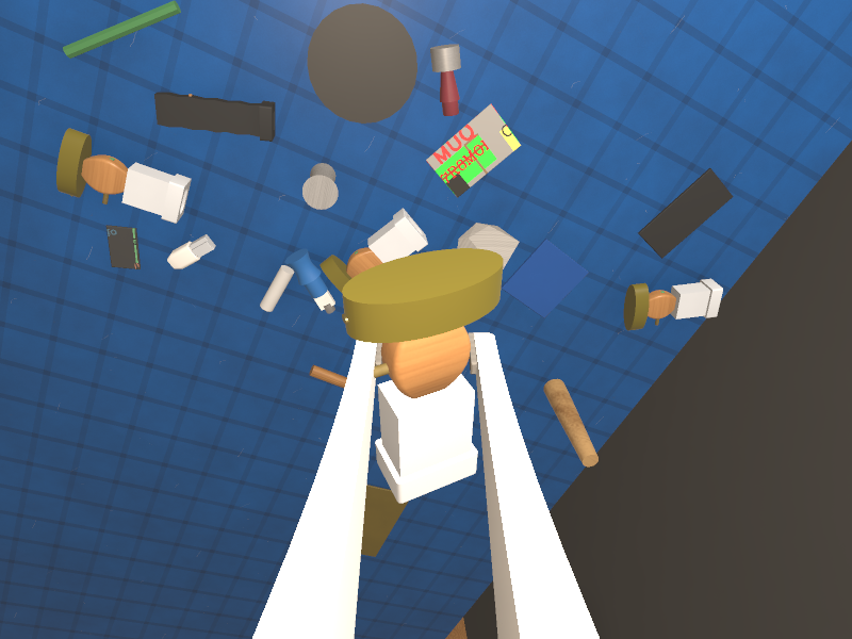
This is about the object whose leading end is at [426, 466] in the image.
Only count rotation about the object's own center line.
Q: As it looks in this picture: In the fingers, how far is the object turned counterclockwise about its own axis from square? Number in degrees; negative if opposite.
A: 26
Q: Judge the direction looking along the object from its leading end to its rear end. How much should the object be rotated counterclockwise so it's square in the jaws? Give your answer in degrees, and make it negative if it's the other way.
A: 26
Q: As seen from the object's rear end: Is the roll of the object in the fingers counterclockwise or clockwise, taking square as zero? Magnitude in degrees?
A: counterclockwise, 26°
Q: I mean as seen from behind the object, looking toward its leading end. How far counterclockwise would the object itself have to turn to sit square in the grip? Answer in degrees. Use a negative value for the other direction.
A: -26
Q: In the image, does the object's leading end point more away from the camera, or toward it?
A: away
